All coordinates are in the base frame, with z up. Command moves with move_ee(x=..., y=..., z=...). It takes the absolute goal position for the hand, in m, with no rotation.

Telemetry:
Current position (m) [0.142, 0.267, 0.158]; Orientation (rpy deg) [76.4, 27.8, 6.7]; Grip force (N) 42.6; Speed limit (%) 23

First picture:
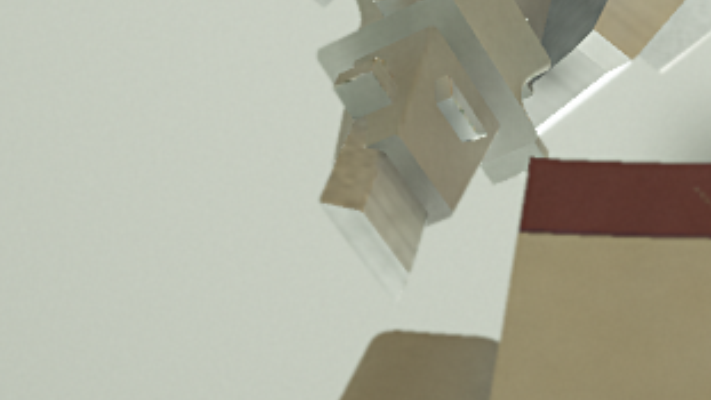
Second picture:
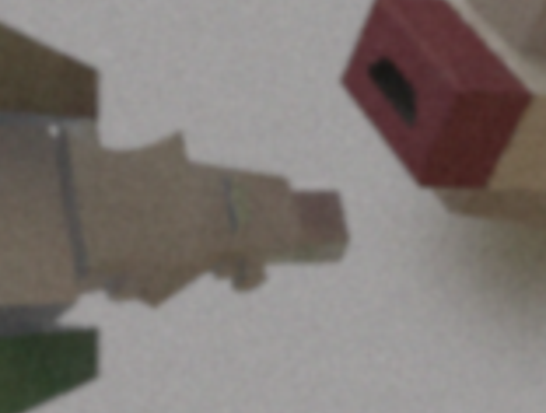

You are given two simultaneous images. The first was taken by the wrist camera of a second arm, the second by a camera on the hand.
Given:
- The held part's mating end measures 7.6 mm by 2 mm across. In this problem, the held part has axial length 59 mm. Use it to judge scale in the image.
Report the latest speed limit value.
23%
